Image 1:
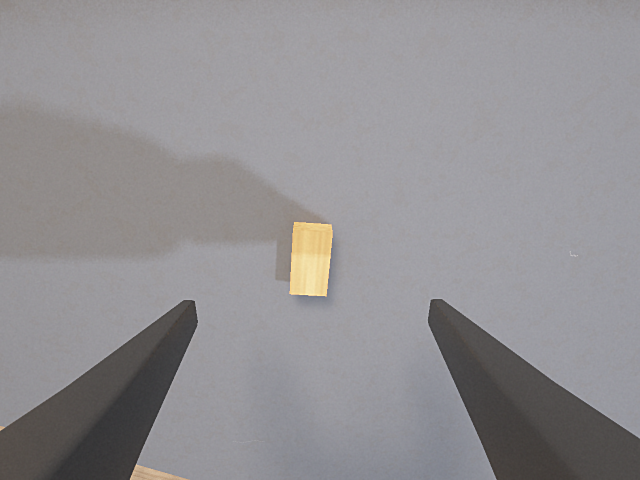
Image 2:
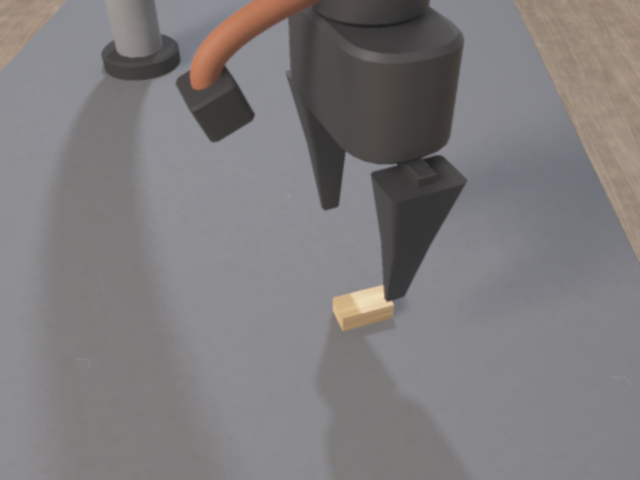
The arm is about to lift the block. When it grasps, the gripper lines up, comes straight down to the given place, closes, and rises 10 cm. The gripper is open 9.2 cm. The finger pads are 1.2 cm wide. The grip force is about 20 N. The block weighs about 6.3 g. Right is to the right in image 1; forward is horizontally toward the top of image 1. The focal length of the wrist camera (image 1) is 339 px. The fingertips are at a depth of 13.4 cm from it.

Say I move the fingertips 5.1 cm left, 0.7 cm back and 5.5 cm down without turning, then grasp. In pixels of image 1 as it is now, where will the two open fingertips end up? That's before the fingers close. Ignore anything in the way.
(137, 266) and (304, 265)

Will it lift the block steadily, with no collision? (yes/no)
no

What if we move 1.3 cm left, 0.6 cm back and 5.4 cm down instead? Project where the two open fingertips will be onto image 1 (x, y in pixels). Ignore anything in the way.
(205, 264) and (373, 264)

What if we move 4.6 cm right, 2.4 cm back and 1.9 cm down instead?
(313, 329) and (505, 328)

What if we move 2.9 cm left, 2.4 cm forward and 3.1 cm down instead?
(147, 227) and (351, 226)

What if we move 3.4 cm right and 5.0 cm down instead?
(290, 257) and (461, 256)
